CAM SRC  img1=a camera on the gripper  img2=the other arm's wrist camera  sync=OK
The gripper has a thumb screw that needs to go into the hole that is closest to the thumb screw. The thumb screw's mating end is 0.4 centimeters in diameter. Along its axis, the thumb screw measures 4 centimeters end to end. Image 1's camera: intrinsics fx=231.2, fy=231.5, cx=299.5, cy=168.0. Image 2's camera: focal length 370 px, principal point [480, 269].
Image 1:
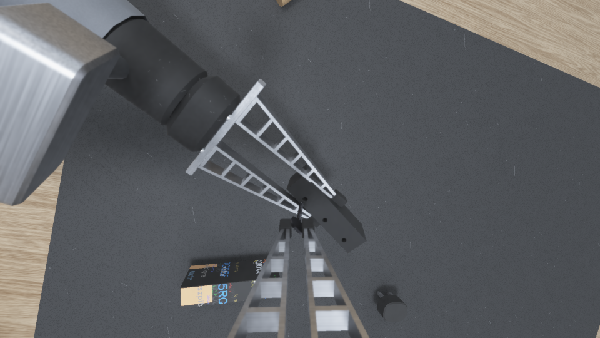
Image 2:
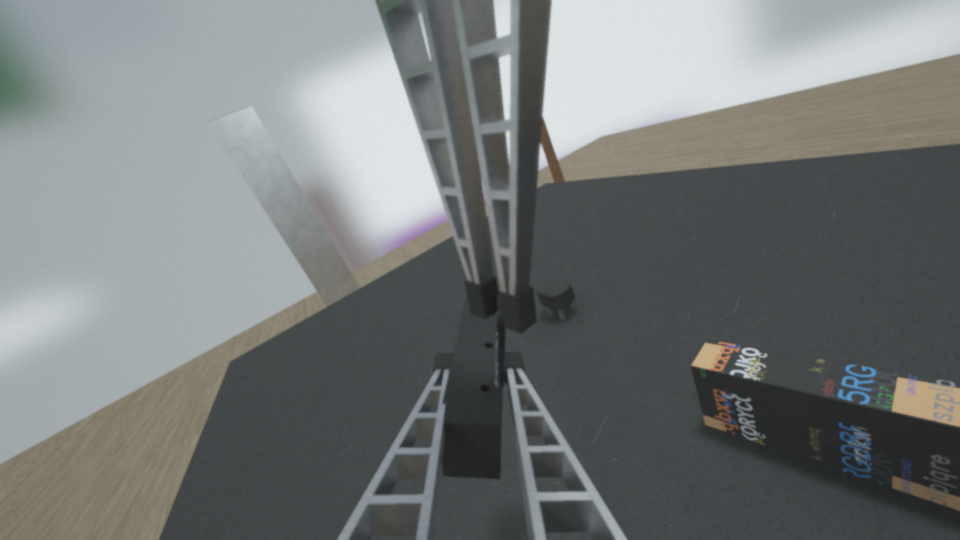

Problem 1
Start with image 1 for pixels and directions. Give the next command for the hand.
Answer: Move the thumb screw 2.6 mm right and 5.1 mm towards the camera. Then guide it straight in.
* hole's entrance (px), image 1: [305, 199]
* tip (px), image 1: [301, 203]
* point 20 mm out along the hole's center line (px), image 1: [303, 210]
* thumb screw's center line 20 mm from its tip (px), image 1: [299, 215]
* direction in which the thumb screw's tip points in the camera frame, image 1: [0.09, -0.36, 0.93]
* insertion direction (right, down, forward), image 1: [0.09, -0.33, 0.94]
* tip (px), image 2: [499, 385]
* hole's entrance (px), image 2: [485, 387]
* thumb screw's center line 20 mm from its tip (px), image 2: [500, 344]
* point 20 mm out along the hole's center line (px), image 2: [484, 347]
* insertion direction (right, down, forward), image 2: [0.02, 0.91, 0.42]
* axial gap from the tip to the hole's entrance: 0.4 mm
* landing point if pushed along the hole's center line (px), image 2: [499, 385]
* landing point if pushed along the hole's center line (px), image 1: [301, 203]
